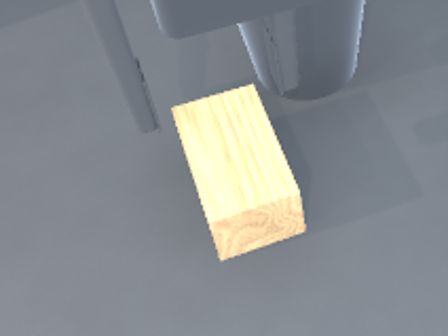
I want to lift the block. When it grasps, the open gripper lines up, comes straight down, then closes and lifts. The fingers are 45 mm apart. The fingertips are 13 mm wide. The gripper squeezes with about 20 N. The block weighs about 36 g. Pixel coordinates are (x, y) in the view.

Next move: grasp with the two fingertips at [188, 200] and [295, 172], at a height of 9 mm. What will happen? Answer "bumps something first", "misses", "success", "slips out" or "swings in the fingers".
success
